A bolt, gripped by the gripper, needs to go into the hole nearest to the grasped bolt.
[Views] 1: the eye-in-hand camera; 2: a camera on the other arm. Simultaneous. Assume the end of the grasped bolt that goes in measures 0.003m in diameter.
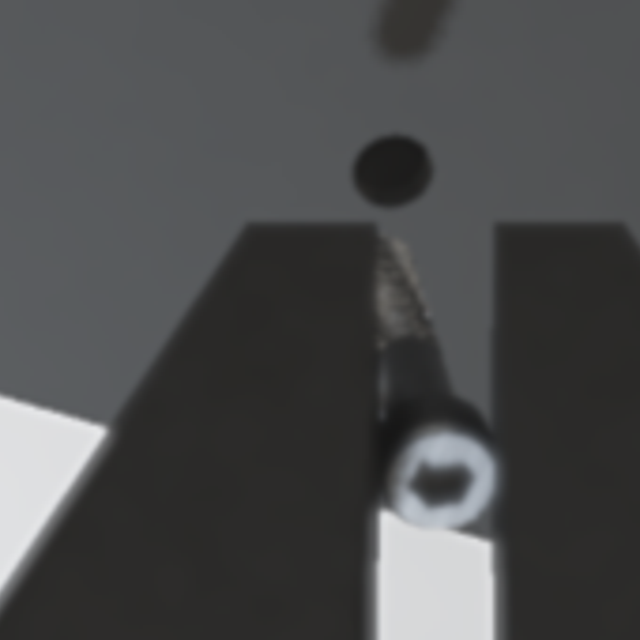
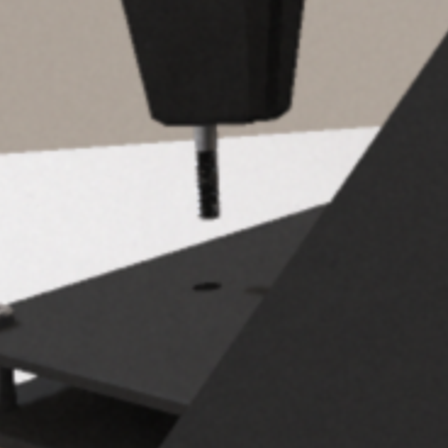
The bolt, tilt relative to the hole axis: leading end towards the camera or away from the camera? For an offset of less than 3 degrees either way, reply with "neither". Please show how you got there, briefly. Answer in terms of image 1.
Leading end at (377, 264)
10 mm back along its center line: (411, 377)
If it were straight, that would be at (412, 385)
The difference has a component of 8.0 px towards the camera
At about 21.06 px/mm, that's 8.0 / 21.06 = 0.4 mm
Its rear end leans asin(0.4 / 10) = 2° that way, so its leading end points away from the camera
Answer: neither

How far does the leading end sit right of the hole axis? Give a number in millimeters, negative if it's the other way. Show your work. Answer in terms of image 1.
Leading end at (377, 264), hole at (392, 171)
Gap along the axis ≈ 8.7 mm
Pushed straight in, it lands at (350, 170)
Its miss has a component of 39.9 px left
Scale that way ≈ 22.2 px/mm
Offset = 39.9 / 22.2 = 1.8 mm
Answer: -1.8

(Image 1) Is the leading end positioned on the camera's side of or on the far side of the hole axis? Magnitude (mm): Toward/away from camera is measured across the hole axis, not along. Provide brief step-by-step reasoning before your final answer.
Image 1: leading end at (377, 264), hole at (392, 171)
Image 2: leading end at (209, 217), hole at (207, 286)
Let g be the gap along the axis, d the offset away from image 1's camera, and s the offset to the right in image 1
s ≈ -1.8 mm
In image 1 it looks 3.6 mm out along the axis: 0.48 g + 0.88 d + 0.01 s = 3.6
In image 2 it looks 8.8 mm out along the axis: 0.96 g + 0.05 d - 0.28 s = 8.8
Solving: g = 8.7 mm, d = -0.6 mm
Answer: 0.6 mm to the camera's side

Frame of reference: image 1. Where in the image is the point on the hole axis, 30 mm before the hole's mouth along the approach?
(508, 544)

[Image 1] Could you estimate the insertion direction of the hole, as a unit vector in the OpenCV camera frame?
[-0.15, -0.54, 0.83]

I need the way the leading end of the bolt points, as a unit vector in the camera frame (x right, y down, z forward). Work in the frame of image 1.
[-0.15, -0.50, 0.85]

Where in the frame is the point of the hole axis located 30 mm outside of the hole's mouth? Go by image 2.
(188, 55)

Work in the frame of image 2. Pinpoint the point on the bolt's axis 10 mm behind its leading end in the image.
(205, 141)

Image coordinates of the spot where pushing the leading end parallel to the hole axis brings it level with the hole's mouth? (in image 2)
(214, 282)
